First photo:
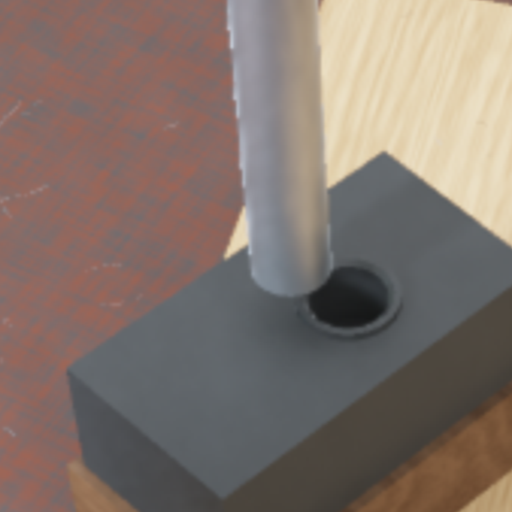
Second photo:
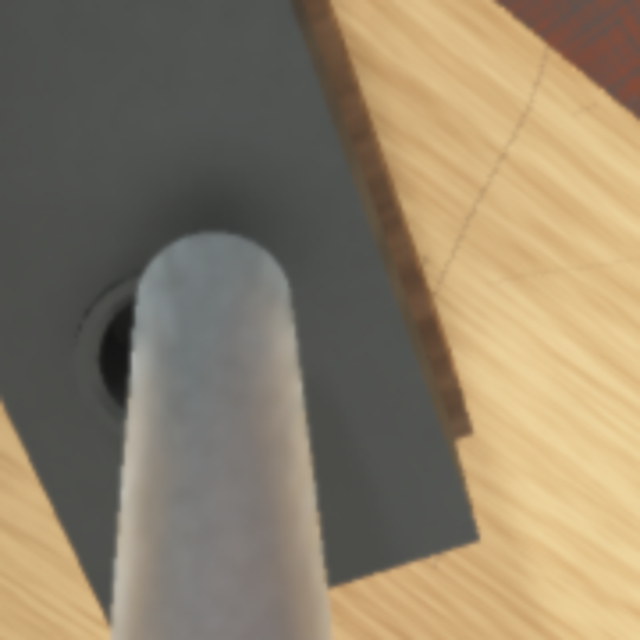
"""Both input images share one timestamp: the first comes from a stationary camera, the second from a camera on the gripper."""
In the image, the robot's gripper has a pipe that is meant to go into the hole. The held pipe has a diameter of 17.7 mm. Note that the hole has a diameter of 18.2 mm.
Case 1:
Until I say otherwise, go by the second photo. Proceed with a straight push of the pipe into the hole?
Not yet. Shift the pipe 4.5 mm left and 11.3 mm away from the camera. Then slide it straight in.
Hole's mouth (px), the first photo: [347, 293]
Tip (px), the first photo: [291, 266]
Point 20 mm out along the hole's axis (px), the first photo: [345, 231]
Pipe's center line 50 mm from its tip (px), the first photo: [279, 95]
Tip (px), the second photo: [213, 306]
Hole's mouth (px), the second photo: [172, 364]
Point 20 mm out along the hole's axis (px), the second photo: [167, 438]
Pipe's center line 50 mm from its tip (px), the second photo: [218, 523]
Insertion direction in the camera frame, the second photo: [0.00, -0.48, 0.88]
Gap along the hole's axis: 8.4 mm
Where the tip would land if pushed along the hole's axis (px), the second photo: [214, 279]
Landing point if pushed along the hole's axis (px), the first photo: [292, 292]
